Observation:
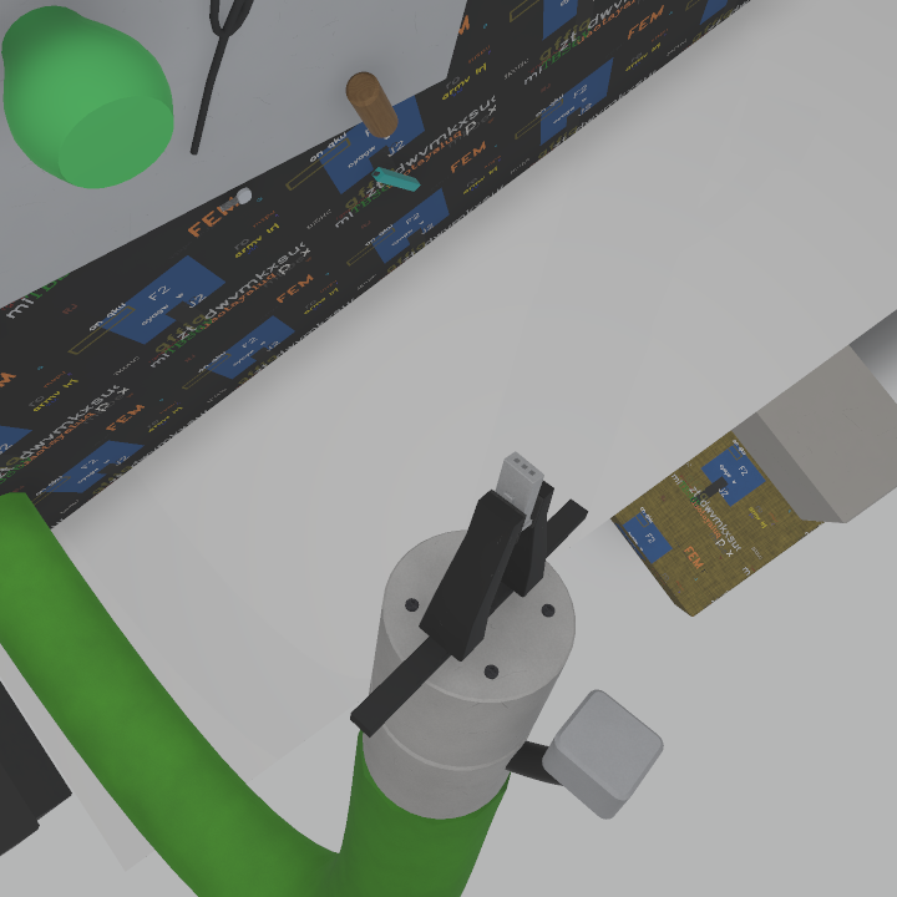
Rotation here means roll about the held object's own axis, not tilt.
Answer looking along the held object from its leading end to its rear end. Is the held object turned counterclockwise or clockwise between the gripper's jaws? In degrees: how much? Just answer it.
Clockwise, 5.2 degrees
